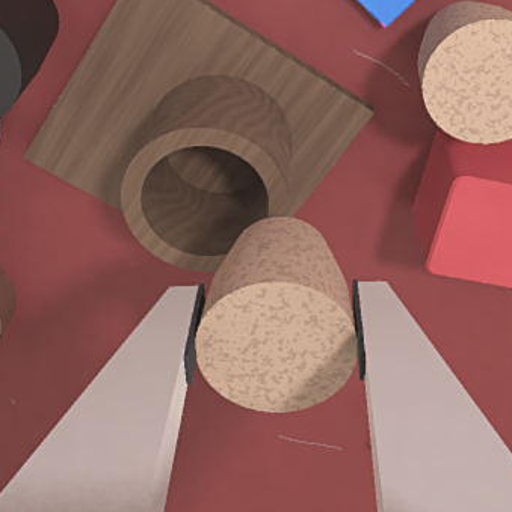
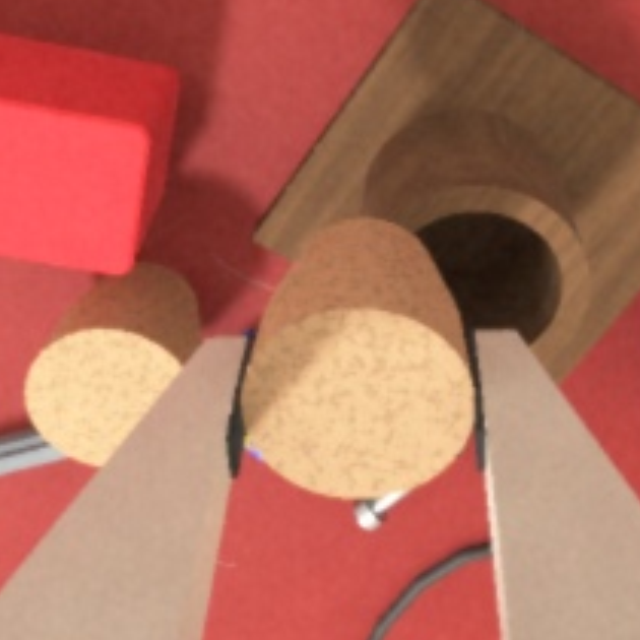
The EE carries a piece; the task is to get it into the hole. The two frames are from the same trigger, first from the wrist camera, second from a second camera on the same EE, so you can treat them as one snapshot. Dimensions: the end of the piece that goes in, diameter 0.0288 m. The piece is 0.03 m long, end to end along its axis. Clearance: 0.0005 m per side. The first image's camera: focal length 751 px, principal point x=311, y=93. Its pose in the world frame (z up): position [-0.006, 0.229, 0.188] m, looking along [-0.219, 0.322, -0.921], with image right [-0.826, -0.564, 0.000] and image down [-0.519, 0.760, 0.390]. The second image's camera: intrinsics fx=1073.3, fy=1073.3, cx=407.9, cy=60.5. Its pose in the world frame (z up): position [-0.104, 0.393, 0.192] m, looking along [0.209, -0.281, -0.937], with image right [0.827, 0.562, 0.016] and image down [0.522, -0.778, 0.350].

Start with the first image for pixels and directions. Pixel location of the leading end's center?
x=281, y=258
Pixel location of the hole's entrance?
x=204, y=202
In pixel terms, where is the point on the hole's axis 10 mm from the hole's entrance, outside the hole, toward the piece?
x=199, y=226
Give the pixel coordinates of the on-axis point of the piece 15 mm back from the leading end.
x=279, y=300
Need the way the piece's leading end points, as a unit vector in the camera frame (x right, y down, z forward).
[-0.01, -0.37, 0.93]
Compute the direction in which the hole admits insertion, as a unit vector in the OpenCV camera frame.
[0.00, -0.39, 0.92]
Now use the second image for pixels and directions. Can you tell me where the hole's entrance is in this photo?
x=474, y=289
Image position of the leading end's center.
x=364, y=279
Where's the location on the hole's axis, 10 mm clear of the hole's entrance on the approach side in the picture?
x=478, y=324
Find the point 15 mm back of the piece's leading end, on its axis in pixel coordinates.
x=361, y=338
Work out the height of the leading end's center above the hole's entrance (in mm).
10
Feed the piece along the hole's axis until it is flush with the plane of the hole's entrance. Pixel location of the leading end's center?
x=366, y=246
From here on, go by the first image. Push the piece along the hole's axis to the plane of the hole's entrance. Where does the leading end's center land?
x=282, y=233
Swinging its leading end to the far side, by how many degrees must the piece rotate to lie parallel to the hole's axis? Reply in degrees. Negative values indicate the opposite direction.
-1
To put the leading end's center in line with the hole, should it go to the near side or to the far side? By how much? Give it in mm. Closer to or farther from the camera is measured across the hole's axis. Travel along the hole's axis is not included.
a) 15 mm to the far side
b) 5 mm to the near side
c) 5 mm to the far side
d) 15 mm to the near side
b
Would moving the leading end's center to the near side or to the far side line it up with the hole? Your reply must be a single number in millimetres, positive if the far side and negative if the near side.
-5
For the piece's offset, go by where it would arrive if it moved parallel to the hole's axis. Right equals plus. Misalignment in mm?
19 mm
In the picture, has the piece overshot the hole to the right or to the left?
It has overshot to the right.
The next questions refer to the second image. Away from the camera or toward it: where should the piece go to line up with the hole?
Away from it
